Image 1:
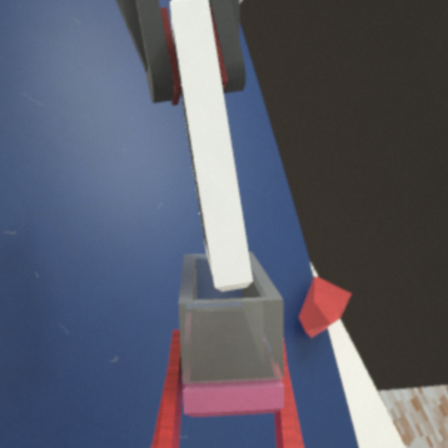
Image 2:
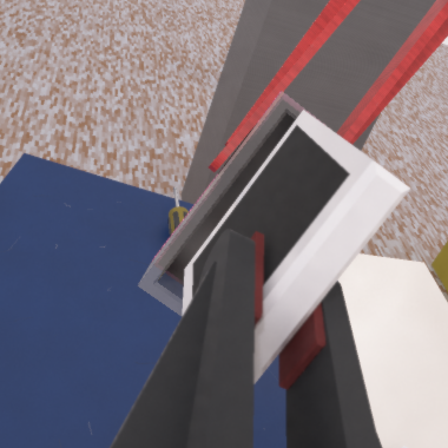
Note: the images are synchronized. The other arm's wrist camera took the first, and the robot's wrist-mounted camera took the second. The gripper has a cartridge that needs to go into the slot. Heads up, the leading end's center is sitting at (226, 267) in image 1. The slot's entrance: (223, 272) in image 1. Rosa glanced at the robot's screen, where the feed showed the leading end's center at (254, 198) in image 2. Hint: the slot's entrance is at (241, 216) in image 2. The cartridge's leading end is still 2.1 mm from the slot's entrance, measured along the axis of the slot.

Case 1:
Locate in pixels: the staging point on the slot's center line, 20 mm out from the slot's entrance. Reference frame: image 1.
(220, 188)

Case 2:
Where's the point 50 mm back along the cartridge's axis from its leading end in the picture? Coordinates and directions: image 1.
(191, 49)

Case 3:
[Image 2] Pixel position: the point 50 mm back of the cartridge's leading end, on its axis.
(284, 288)

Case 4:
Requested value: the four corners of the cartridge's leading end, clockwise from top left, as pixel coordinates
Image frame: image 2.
(303, 116), (318, 127), (207, 275), (191, 265)

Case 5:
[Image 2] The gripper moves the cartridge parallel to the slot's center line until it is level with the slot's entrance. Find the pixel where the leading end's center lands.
(254, 196)

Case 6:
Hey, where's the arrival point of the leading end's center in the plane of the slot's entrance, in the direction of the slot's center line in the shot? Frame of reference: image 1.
(226, 277)

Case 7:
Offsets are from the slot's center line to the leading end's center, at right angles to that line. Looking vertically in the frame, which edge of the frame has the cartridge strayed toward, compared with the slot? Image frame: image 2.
The top edge

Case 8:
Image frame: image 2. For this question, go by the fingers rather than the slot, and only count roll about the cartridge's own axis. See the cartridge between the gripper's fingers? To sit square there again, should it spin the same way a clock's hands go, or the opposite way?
It should spin the opposite way to a clock's hands, by 7.7°.

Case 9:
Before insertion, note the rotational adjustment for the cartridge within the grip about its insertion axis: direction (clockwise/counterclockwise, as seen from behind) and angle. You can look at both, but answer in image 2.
Counterclockwise, 7.7°

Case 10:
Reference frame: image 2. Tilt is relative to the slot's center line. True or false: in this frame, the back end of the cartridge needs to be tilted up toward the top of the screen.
True

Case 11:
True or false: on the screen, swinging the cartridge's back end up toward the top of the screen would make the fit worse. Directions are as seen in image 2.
False

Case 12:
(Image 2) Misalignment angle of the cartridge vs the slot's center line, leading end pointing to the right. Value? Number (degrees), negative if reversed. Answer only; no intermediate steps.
-6.1

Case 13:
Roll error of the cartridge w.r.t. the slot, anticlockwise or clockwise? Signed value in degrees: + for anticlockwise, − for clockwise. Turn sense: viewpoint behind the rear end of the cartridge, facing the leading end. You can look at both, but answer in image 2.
+0.9

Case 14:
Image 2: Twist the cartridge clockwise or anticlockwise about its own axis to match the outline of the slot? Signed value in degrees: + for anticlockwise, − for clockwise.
-0.9

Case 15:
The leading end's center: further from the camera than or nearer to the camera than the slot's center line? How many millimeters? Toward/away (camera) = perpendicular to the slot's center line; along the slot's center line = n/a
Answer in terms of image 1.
nearer, 6 mm

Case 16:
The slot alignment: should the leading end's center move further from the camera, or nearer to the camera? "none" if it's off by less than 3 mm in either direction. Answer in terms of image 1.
further

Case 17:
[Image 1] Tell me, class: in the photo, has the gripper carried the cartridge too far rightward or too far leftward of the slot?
It has carried it too far rightward.
